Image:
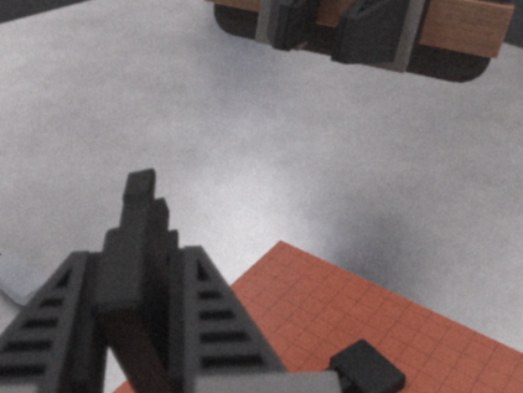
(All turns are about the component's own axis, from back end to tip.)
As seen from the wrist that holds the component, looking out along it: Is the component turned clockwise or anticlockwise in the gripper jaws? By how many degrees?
anticlockwise, 13 degrees
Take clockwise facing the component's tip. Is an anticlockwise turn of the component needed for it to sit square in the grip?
yes
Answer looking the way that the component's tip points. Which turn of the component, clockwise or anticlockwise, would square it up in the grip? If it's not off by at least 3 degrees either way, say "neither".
clockwise
